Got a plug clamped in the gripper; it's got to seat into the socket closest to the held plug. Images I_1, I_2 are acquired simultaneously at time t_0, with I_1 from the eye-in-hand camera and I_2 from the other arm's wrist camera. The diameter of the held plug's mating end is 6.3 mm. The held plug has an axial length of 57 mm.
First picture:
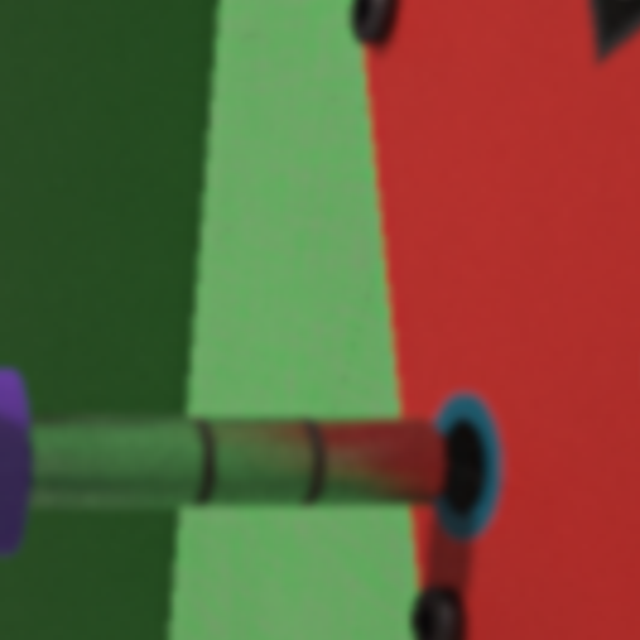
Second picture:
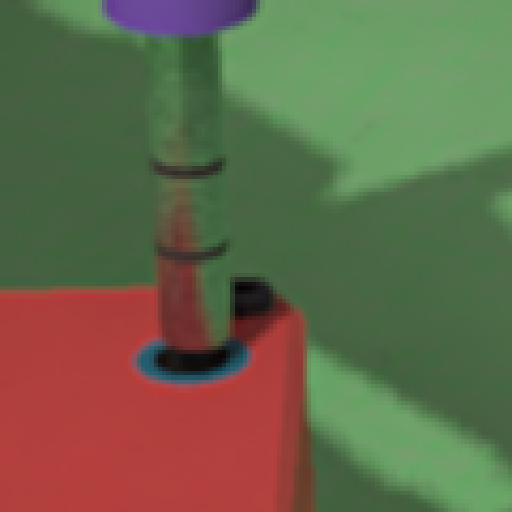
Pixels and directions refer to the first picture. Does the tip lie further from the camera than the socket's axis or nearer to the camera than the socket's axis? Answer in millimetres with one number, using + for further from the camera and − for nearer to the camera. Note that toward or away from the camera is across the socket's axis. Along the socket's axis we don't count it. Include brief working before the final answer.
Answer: The first picture: tip at [436, 462], socket at [463, 466]
The second picture: tip at [195, 343], socket at [192, 358]
Let g be the gap along the axis, d the offset away from the first picture's camera, and s the offset downward in the first picture
s ≈ -0.3 mm
In the first picture it looks 1.7 mm out along the axis: 0.89 g + 0.46 d = 1.7
In the second picture it looks 0.4 mm across the axis (right is positive): 0.95 d + 0.31 s = 0.4
Solving: g = 1.6 mm, d = 0.5 mm
So: 0.5
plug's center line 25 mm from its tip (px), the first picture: [81, 462]
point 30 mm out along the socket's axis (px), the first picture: [38, 464]
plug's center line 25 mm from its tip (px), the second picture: [183, 66]
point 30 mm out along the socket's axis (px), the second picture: [166, 24]
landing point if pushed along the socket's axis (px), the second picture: [197, 360]
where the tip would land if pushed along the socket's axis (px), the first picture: [459, 462]
